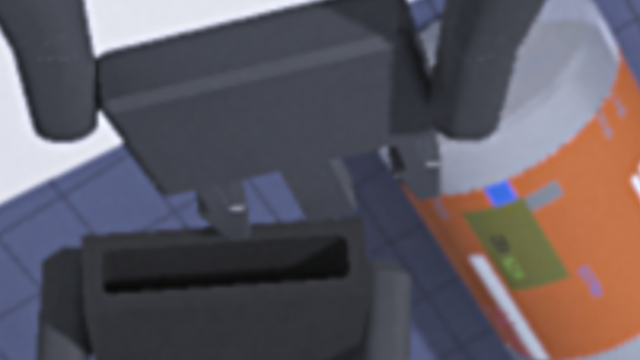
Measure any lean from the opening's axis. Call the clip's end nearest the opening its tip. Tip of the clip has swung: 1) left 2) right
2
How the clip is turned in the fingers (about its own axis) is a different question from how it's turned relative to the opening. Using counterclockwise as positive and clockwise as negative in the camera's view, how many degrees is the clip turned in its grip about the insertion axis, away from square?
+6°
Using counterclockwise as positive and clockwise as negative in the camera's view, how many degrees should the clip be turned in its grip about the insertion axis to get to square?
-6°
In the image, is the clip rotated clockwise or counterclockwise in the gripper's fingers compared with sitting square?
counterclockwise
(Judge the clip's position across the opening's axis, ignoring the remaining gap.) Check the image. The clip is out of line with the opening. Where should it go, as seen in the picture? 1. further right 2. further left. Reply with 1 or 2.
2
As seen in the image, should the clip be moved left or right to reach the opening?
Left
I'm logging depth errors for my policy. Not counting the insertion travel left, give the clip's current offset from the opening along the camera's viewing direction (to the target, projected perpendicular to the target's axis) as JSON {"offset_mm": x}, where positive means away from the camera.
{"offset_mm": 5.9}
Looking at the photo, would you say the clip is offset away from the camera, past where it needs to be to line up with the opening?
Yes
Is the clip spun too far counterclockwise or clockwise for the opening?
Counterclockwise
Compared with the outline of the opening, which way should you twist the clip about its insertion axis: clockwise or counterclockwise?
Twist it clockwise.
